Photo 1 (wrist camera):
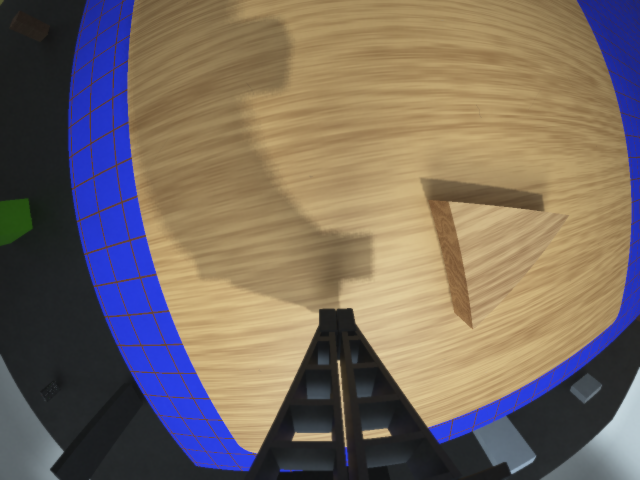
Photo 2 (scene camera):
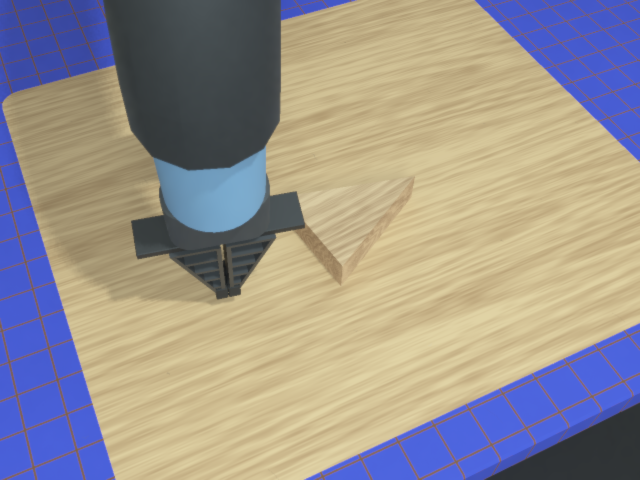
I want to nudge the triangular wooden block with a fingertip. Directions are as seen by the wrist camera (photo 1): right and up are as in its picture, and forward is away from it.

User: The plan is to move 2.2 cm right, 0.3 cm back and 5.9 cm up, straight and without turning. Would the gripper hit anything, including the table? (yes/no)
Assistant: no

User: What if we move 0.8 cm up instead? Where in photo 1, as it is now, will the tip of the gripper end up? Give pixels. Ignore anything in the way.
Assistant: (335, 308)

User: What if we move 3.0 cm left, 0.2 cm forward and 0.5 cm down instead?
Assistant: (278, 331)
